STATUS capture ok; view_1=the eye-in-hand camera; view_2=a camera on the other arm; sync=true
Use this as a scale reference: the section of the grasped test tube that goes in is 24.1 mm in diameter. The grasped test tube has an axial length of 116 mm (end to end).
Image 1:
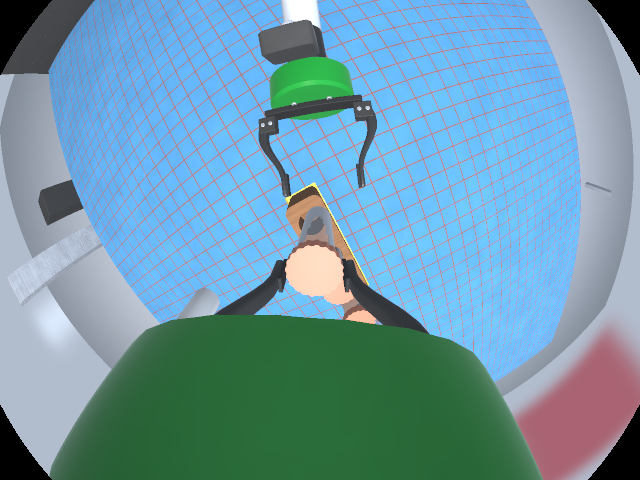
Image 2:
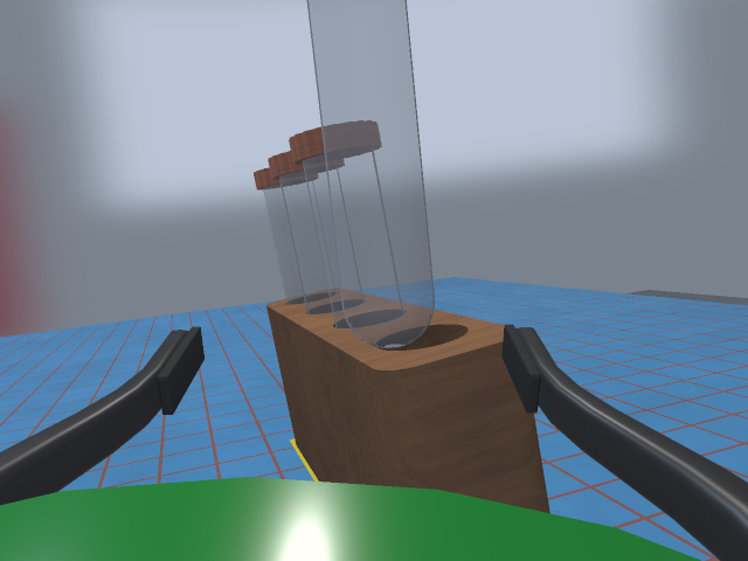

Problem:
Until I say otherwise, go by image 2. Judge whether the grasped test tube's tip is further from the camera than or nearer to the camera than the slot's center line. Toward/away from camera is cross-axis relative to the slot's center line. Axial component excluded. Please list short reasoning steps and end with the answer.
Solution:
Image 2: leading end at [393, 346], slot at [421, 336]
Image 1: leading end at [318, 215], slot at [311, 223]
Let g be the gap along the axis, d the offset away from image 2's camera, and s the offset to the right in image 2
s ≈ -8.0 mm
In image 2 it looks -1.2 mm out along the axis: 0.97 g + 0.23 d + 0.01 s = -1.2
In image 1 it looks -6.4 mm out along the axis: 0.28 g + 0.96 d + 0.02 s = -6.4
Solving: g = 0.4 mm, d = -6.6 mm
Answer: nearer

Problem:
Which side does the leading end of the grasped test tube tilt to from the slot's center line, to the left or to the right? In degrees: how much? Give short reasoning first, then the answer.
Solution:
Leading end at [393, 346]
50 mm back along its center line: [372, 153]
If it were straight, that would be at [356, 156]
The difference has a component of 16.1 px to the right
At about 3.97 px/mm, that's 16.1 / 3.97 = 4.1 mm
Its back end leans asin(4.1 / 50) = 5° that way, so its leading end points to the left
Answer: left, 5°

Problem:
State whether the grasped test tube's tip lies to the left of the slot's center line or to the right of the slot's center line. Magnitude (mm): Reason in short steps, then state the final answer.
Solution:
Leading end at [393, 346], slot at [421, 336]
Gap along the axis ≈ 0.3 mm
Pushed straight in, it lands at [393, 347]
Its miss has a component of 29.8 px to the left
Scale that way ≈ 3.73 px/mm
Offset = 29.8 / 3.73 = 8.0 mm
Answer: left, 8.0 mm
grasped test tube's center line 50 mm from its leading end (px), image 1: [317, 231]
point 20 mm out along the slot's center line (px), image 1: [312, 229]
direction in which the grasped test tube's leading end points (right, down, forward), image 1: [0.01, -0.35, 0.94]
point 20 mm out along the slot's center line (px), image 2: [408, 265]
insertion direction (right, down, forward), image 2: [0.19, 0.98, 0.11]
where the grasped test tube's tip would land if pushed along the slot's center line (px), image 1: [318, 215]
